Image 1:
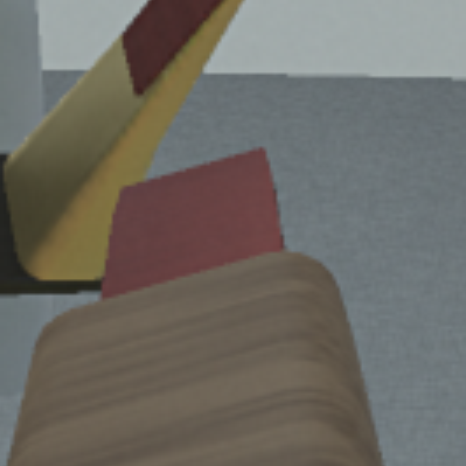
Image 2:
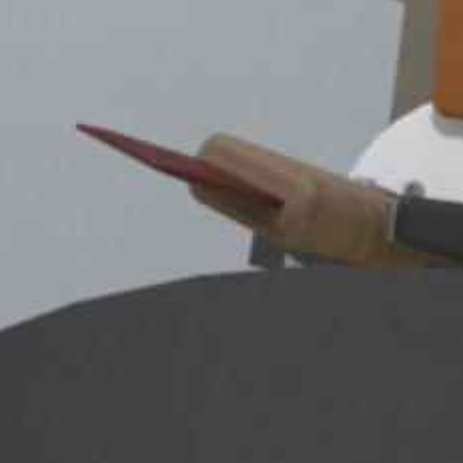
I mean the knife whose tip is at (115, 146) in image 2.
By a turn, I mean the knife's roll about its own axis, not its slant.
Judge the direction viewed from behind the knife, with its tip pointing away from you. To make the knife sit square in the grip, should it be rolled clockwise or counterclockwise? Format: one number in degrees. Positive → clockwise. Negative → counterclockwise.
17
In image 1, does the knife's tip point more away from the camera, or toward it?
Away
